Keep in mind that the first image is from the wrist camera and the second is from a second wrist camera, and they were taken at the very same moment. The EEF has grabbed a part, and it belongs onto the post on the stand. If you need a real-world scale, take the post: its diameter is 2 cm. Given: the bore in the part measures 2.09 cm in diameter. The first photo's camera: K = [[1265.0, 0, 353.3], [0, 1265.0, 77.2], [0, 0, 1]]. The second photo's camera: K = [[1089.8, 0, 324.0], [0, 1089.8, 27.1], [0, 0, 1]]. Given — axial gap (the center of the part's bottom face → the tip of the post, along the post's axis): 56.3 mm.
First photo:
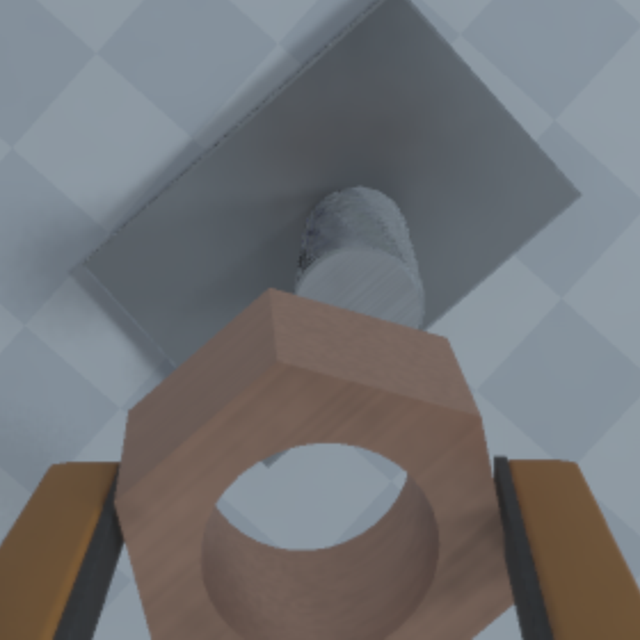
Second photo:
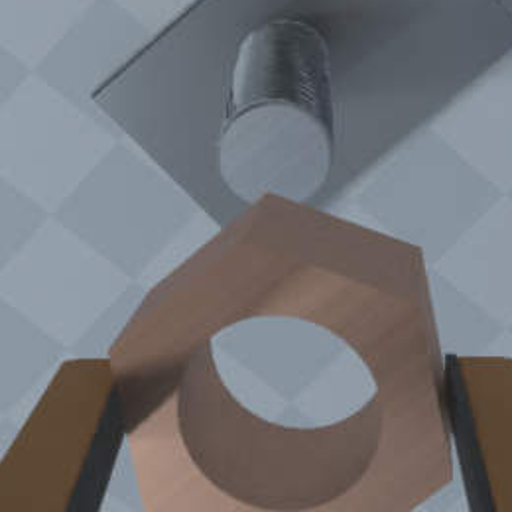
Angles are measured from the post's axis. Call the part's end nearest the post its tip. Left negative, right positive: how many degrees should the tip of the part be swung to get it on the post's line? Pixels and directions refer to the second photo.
-6°
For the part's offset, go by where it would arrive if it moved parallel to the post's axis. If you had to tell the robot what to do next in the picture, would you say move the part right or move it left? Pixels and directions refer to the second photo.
I'd say move it left.
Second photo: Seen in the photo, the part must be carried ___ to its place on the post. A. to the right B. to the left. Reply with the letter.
B
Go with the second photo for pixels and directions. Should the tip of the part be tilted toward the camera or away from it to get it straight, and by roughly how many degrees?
Toward the camera, 7°
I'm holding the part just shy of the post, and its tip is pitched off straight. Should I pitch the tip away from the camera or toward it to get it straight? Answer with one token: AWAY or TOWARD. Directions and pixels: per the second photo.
TOWARD
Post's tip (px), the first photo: (357, 311)
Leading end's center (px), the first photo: (307, 456)
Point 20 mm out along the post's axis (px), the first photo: (358, 352)
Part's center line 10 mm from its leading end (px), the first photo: (315, 510)
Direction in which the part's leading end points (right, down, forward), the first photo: [-0.10, -0.21, 0.97]
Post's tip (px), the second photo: (274, 156)
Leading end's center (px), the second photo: (299, 343)
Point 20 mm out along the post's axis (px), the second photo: (269, 208)
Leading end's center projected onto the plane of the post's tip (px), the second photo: (306, 158)
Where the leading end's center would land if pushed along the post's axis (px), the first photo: (321, 309)
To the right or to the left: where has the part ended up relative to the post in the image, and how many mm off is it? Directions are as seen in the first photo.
To the left, 5.3 mm
